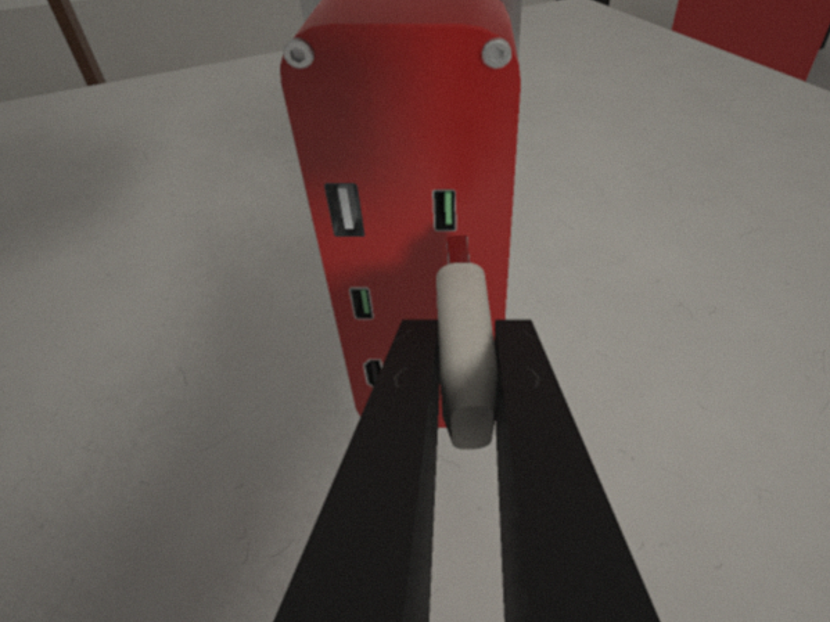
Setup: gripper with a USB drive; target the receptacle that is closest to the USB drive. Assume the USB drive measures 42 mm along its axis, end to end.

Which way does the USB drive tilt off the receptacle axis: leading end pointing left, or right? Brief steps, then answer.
Leading end at [457, 255]
30 mm back along its center line: [466, 366]
If it were straight, that would be at [454, 366]
The difference has a component of 11.9 px right
At about 5.48 px/mm, that's 11.9 / 5.48 = 2.2 mm
Its back end leans asin(2.2 / 30) = 4° that way, so its leading end points left
Answer: left
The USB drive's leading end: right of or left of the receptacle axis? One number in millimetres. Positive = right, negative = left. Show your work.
Leading end at [457, 255], receptacle at [444, 211]
Gap along the axis ≈ 15.3 mm
Pushed straight in, it lands at [458, 213]
Its miss has a component of 13.5 px right
Scale that way ≈ 4.01 px/mm
Offset = 13.5 / 4.01 = 3.4 mm
Answer: 3.4
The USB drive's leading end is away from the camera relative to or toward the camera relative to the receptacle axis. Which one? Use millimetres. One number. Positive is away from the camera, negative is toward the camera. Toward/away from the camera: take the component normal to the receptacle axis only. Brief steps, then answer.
Leading end at [457, 255], receptacle at [444, 211]
Gap along the axis ≈ 15.3 mm
Pushed straight in, it lands at [458, 213]
Its miss has a component of 2.1 px away from the camera
Scale that way ≈ 3.17 px/mm
Offset = 2.1 / 3.17 = 0.7 mm
Answer: 0.7
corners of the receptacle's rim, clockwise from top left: [433, 190], [454, 190], [455, 230], [435, 230]
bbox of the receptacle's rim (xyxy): [433, 190, 455, 230]
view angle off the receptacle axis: 38 degrees
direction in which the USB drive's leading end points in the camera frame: [-0.07, -0.61, 0.79]
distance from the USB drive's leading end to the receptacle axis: 3.4 mm
